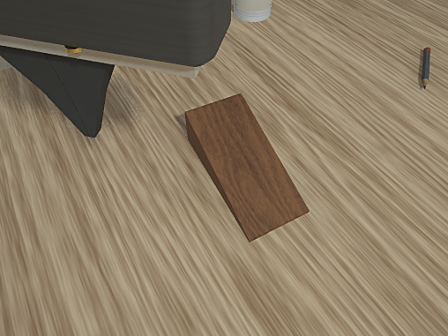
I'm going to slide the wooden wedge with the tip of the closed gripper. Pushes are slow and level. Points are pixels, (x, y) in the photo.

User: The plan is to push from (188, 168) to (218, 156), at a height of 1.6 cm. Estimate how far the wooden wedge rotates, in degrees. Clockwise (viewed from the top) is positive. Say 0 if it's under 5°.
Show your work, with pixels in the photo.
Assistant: In the photo, it goes mostly right.
The center of mass is at (234, 151).
The push's line passes through the center of mass.
Pushing right, through the center of mass, slides it with almost no turn.
Answer: 0
